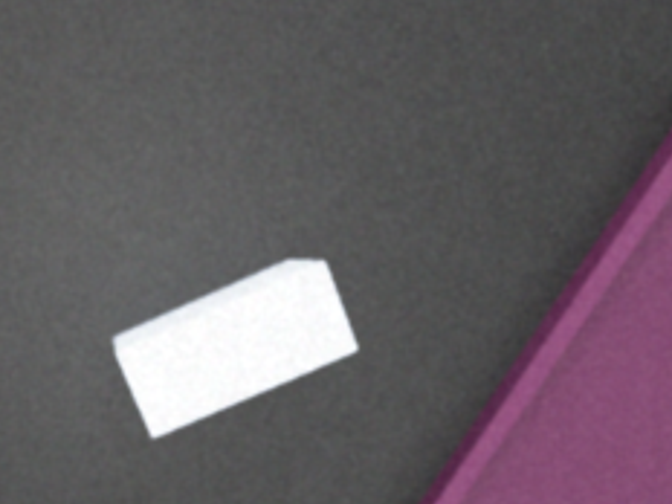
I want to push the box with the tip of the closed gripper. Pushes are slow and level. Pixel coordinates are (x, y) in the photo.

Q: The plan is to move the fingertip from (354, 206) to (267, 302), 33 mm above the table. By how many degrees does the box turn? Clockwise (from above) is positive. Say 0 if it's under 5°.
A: 0
